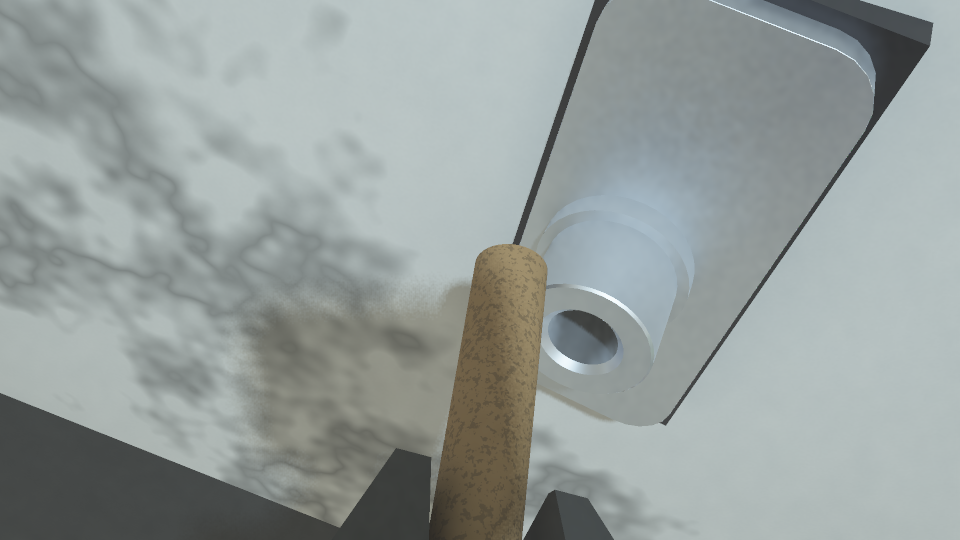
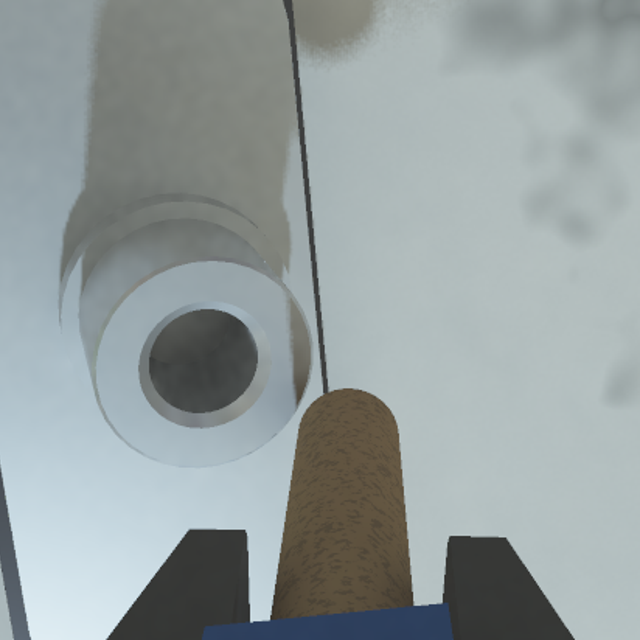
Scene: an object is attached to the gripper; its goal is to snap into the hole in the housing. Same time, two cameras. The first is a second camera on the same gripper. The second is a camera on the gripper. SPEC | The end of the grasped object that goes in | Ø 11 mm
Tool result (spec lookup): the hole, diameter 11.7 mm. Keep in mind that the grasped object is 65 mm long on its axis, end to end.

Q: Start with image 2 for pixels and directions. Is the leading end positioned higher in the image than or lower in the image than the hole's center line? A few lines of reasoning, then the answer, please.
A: Leading end at (348, 436), hole at (206, 365)
Gap along the axis ≈ 1.8 mm
Pushed straight in, it lands at (343, 430)
Its miss has a component of 80.3 px down in the image
Scale that way ≈ 8.7 px/mm
Offset = 80.3 / 8.7 = 9.2 mm
Final answer: lower
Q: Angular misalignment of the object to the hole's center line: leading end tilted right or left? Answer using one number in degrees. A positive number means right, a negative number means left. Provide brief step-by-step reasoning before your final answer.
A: Leading end at (348, 436)
30 mm back along its center line: (344, 560)
If it were straight, that would be at (447, 575)
The difference has a component of 98.8 px left
At about 11.27 px/mm, that's 98.8 / 11.27 = 8.8 mm
Its back end leans asin(8.8 / 30) = 17° that way, so its leading end points right
Final answer: +17
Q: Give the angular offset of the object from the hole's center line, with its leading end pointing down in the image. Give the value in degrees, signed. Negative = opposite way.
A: +4
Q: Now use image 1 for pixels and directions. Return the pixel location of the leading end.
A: (511, 268)
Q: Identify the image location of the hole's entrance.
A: (580, 343)
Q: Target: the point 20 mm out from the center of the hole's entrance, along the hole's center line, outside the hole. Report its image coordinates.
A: (538, 437)
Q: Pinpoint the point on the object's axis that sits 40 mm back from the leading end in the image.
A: (476, 524)
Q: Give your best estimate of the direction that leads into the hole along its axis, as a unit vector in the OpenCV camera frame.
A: [0.38, -0.61, 0.70]
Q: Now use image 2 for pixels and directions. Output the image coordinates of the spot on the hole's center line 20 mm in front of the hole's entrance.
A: (244, 441)
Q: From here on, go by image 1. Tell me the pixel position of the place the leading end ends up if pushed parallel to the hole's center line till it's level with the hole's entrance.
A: (515, 261)
